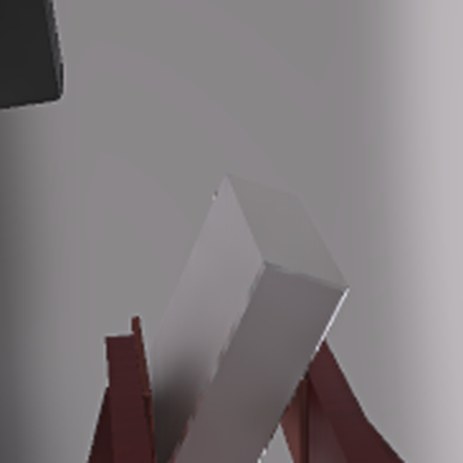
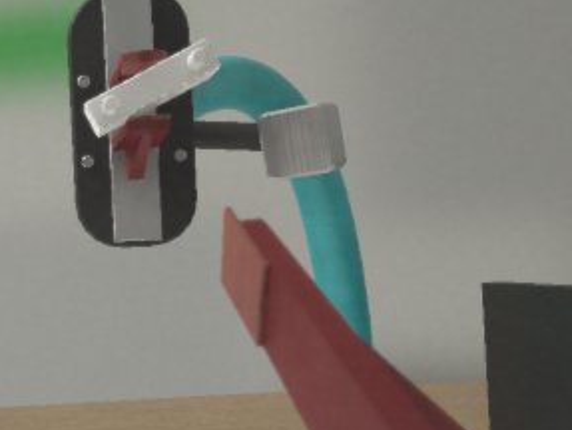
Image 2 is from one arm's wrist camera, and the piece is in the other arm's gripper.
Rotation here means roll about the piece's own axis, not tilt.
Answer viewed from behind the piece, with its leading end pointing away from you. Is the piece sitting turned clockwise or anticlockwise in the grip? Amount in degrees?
Clockwise, 25°

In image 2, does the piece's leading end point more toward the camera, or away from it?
Toward

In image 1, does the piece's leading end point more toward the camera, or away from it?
Away

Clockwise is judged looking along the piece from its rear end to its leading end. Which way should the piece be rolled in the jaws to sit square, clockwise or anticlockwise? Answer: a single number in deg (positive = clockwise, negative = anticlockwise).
-25
